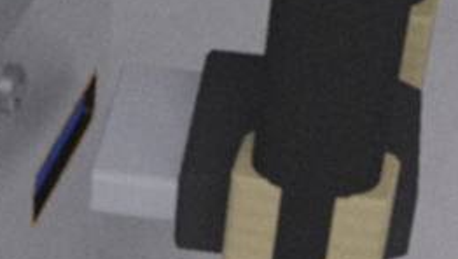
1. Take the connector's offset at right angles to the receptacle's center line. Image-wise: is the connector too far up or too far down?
Too far up

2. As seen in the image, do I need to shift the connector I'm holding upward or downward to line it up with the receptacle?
downward

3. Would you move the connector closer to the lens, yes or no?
No

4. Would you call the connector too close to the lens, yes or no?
Yes

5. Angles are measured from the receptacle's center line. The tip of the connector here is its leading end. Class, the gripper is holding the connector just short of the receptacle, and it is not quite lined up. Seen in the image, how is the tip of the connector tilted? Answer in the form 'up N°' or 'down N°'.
down 4°

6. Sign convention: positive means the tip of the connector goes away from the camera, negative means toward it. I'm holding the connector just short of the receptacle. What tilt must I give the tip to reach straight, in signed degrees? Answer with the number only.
6

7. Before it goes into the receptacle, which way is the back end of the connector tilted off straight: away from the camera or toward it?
The back end is tilted 6° away from the camera.
